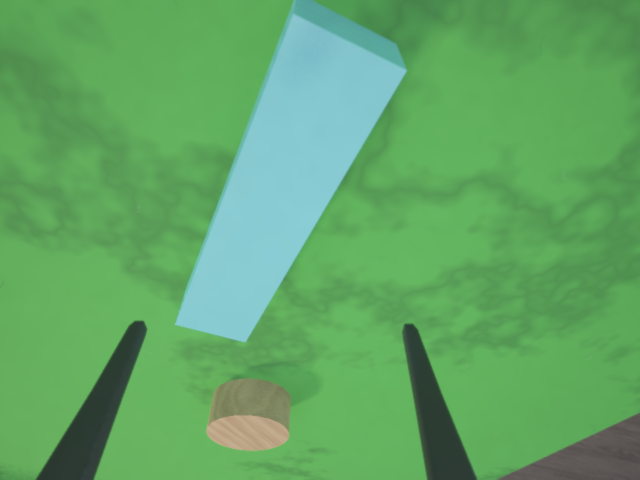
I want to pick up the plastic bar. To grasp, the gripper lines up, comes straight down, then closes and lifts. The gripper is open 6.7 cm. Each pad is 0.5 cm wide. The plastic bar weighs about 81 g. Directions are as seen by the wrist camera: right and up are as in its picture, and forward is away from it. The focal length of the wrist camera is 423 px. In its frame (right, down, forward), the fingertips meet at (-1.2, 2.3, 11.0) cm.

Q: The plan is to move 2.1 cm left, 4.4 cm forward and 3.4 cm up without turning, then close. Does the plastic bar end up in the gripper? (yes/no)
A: yes

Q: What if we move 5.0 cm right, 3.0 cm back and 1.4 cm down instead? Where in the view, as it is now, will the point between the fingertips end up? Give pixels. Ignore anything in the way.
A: (524, 435)

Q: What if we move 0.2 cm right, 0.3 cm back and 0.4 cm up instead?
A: (281, 312)

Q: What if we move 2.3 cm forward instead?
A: (282, 311)
